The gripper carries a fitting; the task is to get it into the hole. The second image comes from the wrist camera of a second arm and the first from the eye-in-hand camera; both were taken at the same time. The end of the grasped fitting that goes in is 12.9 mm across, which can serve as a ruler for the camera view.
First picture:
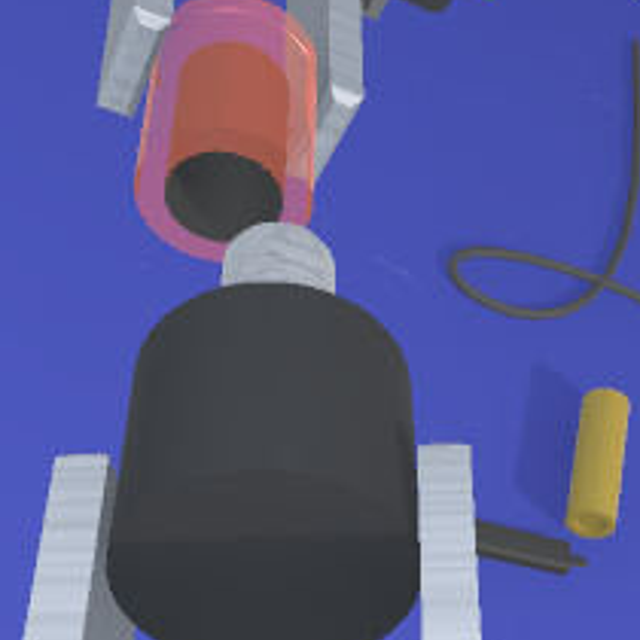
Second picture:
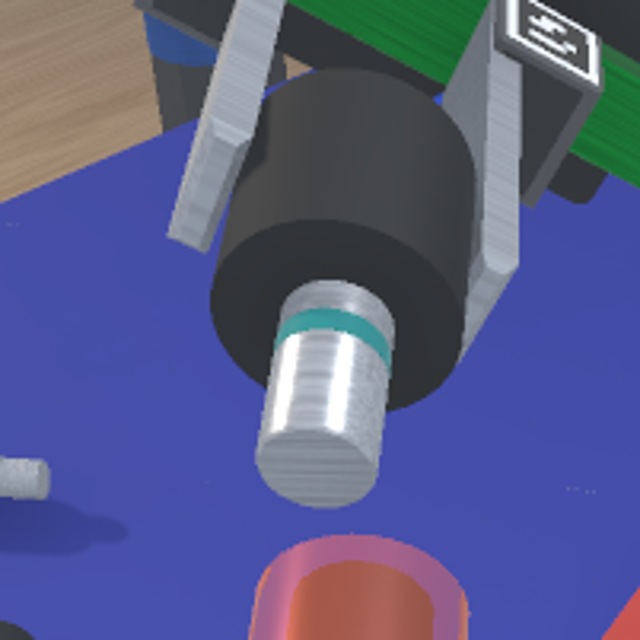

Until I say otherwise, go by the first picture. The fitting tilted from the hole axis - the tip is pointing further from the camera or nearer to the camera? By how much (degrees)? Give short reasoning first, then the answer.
If it were straight, the fitting would be seen about 44° from end-on
It's seen about 37° from end-on
Its back end leans 44 - 37 = 7° nearer to the camera, so its tip points further from the camera
Final answer: 7° further
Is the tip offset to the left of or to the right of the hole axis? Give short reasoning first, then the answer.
Tip at (279, 266), hole at (224, 198)
Gap along the axis ≈ 14.8 mm
Pushed straight in, it lands at (283, 181)
Its miss has a component of 58.3 px to the right
Scale that way ≈ 8.19 px/mm
Offset = 58.3 / 8.19 = 7.1 mm
Final answer: Right
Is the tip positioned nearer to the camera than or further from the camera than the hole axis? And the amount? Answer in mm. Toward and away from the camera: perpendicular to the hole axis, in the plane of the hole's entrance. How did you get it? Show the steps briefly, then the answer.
The first picture: tip at (279, 266), hole at (224, 198)
The second picture: tip at (316, 470), hole at (362, 611)
Let g be the gap along the axis, d the offset away from the first picture's camera, and s the offset to the right in the first picture
s ≈ 7.1 mm
In the first picture it looks 6.7 mm out along the axis: 0.67 g + 0.74 d - 0.02 s = 6.7
In the second picture it looks 14.3 mm out along the axis: 0.74 g - 0.67 d + 0.1 s = 14.3
Solving: g = 14.7 mm, d = -4.1 mm
Final answer: 4.1 mm nearer
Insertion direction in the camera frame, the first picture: [-0.04, -0.82, 0.57]
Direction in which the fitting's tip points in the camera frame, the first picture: [-0.07, -0.74, 0.67]
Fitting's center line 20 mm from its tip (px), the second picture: (336, 335)
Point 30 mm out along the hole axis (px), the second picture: (382, 421)
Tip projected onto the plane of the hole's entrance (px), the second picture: (301, 570)
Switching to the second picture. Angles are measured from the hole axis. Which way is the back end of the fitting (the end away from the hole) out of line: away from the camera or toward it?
Toward it
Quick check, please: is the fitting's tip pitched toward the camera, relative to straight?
No
